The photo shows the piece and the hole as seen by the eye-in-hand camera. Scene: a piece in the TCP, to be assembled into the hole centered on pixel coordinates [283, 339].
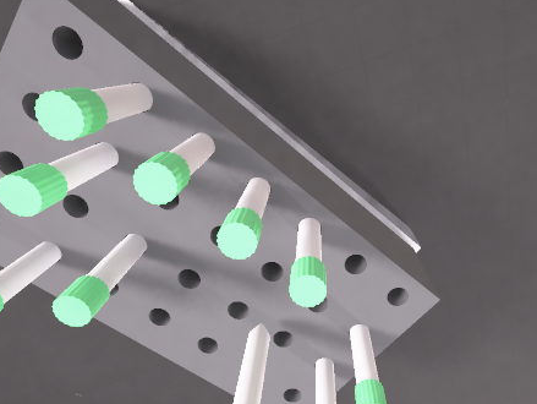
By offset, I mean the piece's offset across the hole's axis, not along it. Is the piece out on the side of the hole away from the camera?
No
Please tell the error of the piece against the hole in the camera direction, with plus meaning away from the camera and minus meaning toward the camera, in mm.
-10.7 mm
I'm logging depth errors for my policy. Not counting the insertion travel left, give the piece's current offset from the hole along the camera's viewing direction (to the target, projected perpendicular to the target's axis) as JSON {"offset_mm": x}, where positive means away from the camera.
{"offset_mm": -10.7}
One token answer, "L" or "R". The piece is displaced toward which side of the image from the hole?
L
